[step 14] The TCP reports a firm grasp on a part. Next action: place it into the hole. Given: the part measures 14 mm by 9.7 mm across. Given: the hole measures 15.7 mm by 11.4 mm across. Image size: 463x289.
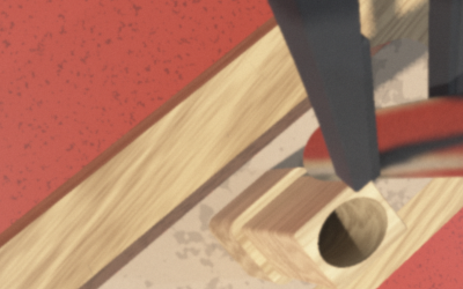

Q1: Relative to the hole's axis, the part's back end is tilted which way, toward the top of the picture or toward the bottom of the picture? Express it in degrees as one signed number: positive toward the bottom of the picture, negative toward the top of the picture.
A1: 0

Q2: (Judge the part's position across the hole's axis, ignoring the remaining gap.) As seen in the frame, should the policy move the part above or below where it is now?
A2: Below

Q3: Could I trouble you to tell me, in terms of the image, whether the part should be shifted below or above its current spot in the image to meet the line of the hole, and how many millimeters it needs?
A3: Below, 15.2 mm

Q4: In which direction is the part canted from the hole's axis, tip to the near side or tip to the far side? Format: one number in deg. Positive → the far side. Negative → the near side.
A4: 0

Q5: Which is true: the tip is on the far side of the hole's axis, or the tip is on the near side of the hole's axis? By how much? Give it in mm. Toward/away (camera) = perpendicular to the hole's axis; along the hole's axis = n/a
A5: near side, 5.6 mm
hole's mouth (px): (353, 232)
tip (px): (336, 147)
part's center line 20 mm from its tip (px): (379, 143)
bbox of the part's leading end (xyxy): [303, 114, 369, 180]
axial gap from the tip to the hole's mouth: 7.8 mm
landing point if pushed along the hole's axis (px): (322, 149)
